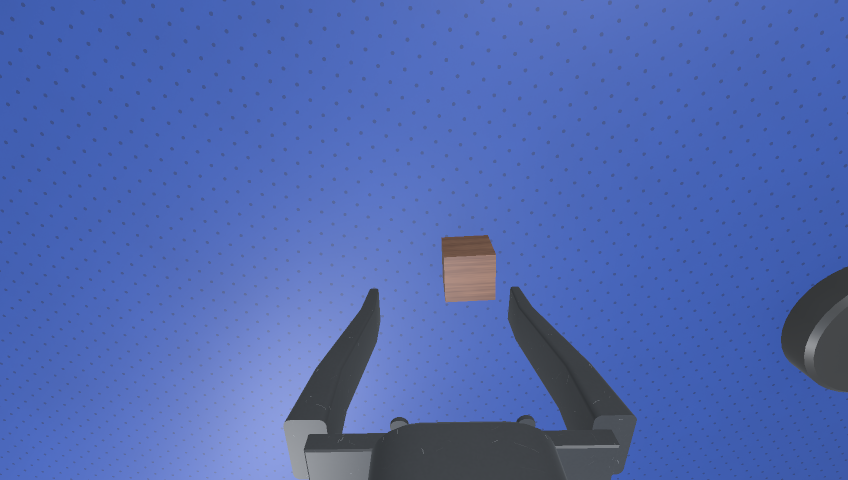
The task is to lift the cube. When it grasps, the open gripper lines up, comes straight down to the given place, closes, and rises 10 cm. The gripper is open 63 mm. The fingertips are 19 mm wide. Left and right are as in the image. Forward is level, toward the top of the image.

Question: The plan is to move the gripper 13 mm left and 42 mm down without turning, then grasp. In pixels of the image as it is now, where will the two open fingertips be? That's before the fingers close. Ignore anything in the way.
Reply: [364, 267] and [472, 265]

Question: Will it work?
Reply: No

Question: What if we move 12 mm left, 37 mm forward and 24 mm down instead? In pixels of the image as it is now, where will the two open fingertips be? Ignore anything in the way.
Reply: [356, 217] and [480, 215]

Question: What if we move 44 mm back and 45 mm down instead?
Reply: [389, 325] and [488, 324]

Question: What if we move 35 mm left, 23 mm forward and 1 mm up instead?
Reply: [301, 263] and [438, 261]

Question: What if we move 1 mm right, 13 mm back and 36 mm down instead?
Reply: [388, 290] and [495, 289]

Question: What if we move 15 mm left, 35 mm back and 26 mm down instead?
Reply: [361, 333] and [468, 331]

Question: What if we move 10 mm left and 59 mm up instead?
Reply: [333, 399] and [516, 396]

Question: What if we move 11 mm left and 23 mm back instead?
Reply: [359, 344] and [483, 342]

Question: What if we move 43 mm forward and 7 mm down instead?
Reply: [376, 217] and [513, 215]
